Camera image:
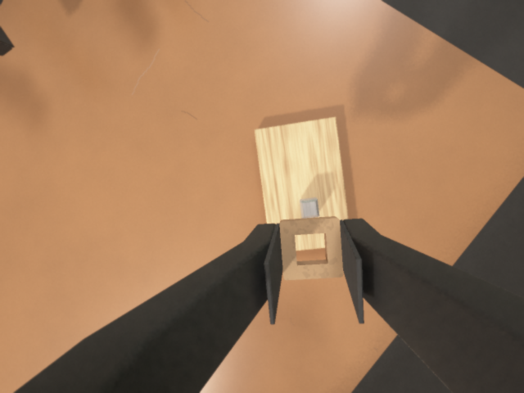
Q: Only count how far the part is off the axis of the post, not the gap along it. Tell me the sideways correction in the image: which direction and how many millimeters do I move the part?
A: Right, 1.1 mm
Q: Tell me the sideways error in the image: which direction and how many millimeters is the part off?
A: Left, 1.1 mm
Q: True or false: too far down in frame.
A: True
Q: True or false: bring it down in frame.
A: False
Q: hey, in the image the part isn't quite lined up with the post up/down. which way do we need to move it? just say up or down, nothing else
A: up
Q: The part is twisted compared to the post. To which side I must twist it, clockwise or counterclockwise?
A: Counterclockwise
